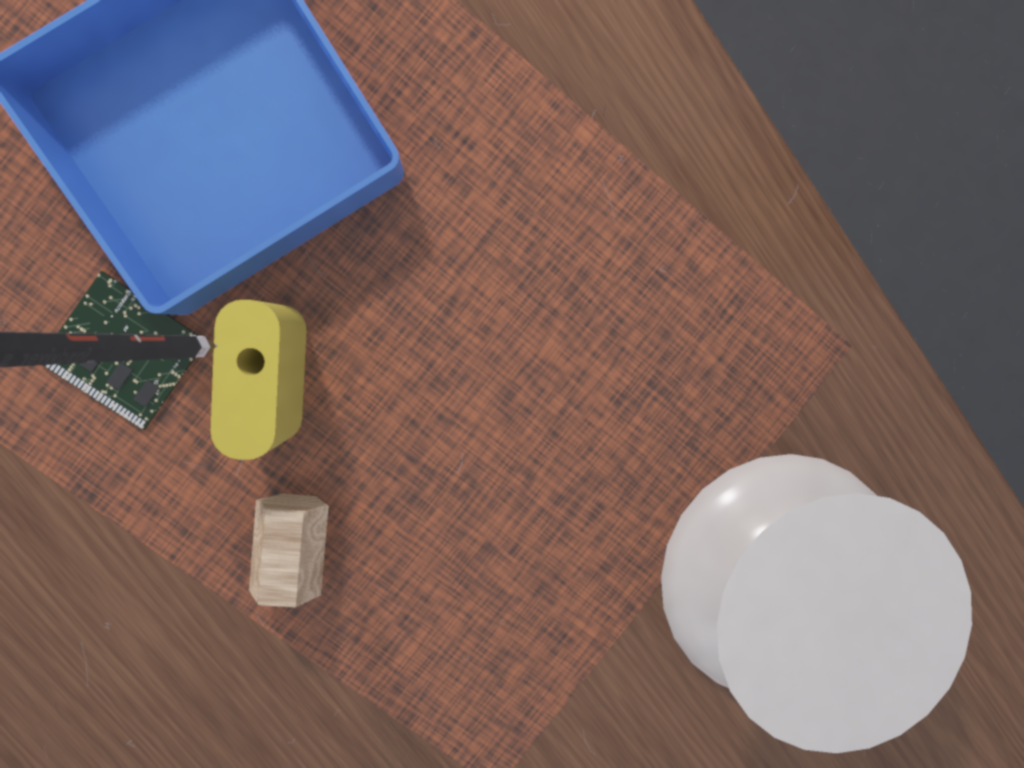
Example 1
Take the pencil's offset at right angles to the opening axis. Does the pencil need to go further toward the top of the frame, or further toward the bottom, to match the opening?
Further toward the bottom
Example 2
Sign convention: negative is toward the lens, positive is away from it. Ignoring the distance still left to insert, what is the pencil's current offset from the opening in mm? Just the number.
1.4
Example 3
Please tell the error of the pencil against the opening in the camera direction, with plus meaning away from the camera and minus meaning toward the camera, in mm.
+1.4 mm
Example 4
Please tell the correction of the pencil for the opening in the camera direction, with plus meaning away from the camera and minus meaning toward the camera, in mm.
-1.4 mm
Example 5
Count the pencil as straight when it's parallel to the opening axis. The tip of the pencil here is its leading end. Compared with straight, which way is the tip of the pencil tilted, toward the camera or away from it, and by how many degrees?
Toward the camera, 3°
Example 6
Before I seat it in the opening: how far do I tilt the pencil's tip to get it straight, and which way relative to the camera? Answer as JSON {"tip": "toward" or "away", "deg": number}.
{"tip": "away", "deg": 3}
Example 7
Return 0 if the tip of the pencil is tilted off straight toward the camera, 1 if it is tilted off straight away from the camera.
0
